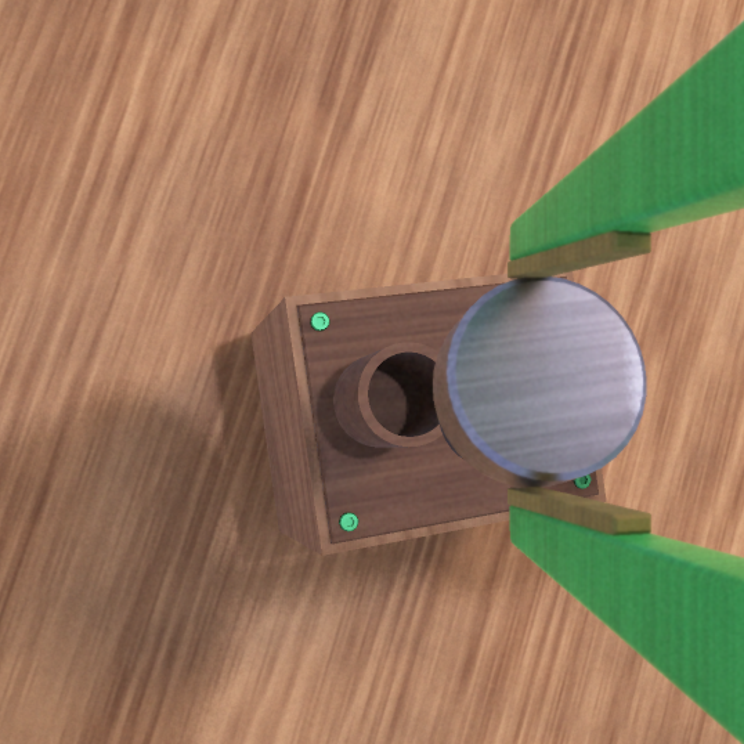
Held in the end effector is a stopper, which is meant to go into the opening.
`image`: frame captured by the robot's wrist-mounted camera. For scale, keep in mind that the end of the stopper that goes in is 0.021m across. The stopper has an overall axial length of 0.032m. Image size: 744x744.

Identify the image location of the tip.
[493, 413]

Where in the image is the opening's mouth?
[409, 394]

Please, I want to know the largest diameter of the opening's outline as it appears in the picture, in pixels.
85 px

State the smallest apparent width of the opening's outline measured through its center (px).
82 px

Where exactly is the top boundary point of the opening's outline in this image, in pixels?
[410, 352]

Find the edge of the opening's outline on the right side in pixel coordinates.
[450, 395]

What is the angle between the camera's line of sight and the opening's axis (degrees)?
15°

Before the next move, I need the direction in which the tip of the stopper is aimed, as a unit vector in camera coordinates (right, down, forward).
[-0.25, 0.19, 0.95]

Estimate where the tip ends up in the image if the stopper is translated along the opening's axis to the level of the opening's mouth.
[375, 425]

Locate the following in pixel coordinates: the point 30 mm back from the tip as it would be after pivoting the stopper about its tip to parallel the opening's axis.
[562, 405]

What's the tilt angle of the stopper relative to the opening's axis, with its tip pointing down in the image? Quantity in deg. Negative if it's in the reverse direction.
+7

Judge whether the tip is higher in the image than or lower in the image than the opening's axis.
Lower

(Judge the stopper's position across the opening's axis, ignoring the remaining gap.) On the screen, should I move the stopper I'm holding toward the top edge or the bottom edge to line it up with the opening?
top

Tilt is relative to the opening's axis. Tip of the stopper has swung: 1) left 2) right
2

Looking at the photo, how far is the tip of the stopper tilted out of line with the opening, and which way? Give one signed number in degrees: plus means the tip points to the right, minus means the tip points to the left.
4°
